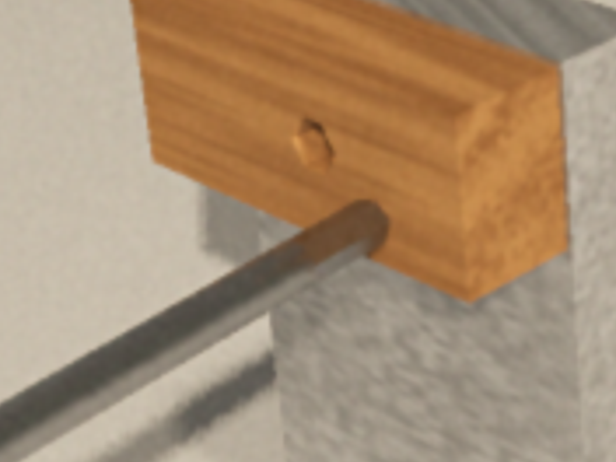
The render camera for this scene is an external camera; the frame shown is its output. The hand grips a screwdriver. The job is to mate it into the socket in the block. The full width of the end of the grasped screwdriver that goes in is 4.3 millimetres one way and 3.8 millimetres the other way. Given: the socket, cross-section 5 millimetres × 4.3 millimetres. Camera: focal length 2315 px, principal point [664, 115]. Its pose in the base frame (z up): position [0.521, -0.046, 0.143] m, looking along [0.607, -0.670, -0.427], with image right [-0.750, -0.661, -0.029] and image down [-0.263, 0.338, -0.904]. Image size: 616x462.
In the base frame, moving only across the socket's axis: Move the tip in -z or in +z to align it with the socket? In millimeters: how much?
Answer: +z, 4 mm

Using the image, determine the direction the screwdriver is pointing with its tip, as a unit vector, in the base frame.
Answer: [0.16, -0.99, -0.04]

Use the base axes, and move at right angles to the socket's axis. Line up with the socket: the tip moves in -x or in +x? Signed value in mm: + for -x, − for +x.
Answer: -8

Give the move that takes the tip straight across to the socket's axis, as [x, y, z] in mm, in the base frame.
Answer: [7.7, 0.0, 4.5]

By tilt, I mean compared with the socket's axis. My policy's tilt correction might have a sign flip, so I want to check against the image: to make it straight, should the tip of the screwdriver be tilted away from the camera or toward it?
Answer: The tip should be tilted toward the camera.

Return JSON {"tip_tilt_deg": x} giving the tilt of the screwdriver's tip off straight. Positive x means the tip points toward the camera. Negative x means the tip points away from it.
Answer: {"tip_tilt_deg": -9}

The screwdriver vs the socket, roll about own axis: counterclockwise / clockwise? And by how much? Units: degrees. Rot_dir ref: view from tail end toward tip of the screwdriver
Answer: Hard to tell from this view: probably between 2 degrees clockwise and 27 degrees counterclockwise. A closer look or another angle would help.

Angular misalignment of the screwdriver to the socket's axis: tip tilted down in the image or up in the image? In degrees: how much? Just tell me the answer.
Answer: up, 3 degrees

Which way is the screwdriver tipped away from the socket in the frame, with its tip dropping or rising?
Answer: rising

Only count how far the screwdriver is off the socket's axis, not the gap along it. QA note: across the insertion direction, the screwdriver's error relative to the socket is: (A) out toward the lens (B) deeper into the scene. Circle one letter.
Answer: A
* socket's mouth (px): [312, 146]
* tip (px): [373, 219]
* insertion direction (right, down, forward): [0.66, -0.34, 0.67]
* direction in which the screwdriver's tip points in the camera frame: [0.53, -0.33, 0.78]

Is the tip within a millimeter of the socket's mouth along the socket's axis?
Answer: yes
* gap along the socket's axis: 0 mm
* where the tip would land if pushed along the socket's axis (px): [377, 217]
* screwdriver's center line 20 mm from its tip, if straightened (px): [183, 313]
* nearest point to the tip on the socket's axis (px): [308, 147]
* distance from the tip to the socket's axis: 9 mm
